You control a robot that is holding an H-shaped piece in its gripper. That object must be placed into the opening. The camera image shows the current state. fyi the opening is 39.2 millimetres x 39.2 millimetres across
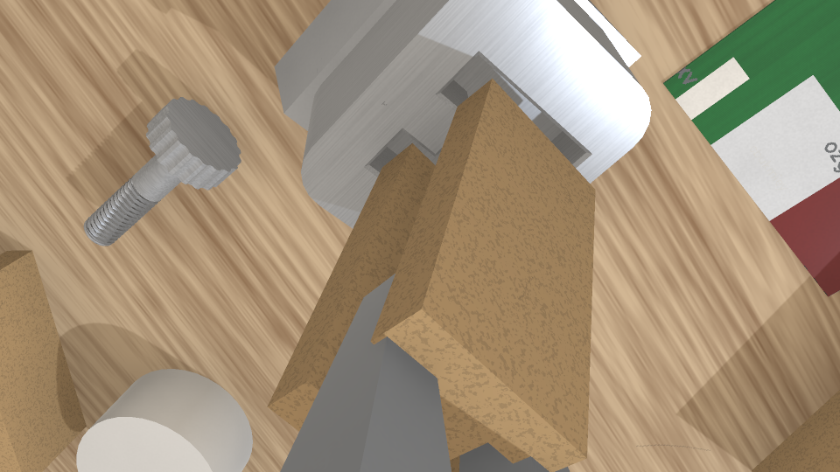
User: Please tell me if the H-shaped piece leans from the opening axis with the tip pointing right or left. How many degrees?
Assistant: right, 14°

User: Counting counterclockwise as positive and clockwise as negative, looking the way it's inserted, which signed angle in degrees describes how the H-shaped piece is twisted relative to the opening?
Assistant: -2°

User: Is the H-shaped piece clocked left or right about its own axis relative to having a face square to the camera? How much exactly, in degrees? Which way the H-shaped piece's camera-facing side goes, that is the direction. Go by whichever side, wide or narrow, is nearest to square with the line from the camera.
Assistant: right, 36°

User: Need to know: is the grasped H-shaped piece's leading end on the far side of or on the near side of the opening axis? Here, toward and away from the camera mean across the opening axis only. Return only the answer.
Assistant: far side

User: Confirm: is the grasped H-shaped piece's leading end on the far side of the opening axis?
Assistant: yes
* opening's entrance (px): [478, 160]
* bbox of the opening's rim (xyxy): [380, 60, 576, 245]
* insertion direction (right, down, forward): [-0.05, -0.58, 0.81]
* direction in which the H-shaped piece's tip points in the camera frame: [0.20, -0.58, 0.79]
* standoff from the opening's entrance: 6.6 mm
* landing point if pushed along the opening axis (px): [483, 164]
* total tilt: 14°
